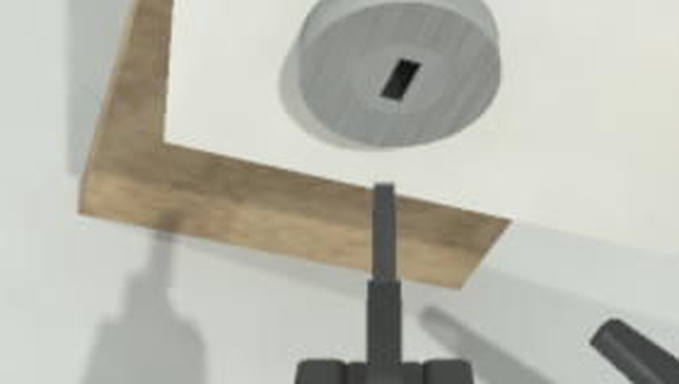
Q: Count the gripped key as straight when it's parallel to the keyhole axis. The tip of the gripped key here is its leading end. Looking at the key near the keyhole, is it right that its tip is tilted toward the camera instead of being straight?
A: No
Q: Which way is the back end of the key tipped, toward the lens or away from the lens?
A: Toward the lens
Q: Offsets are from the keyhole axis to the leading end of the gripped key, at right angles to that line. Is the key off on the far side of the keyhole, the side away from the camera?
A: No
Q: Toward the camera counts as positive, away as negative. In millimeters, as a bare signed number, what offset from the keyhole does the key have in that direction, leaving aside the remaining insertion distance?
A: 2.2
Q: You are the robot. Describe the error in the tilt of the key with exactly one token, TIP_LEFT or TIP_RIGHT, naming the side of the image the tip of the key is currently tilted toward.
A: TIP_RIGHT
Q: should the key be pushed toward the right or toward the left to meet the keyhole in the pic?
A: toward the right
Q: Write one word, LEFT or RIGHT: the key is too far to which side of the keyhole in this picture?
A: LEFT
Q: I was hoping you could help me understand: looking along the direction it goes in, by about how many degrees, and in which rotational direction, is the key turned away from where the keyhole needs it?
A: 21.3° counterclockwise
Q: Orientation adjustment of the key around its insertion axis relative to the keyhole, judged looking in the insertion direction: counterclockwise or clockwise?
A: clockwise
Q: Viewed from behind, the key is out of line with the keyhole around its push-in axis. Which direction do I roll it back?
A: Clockwise
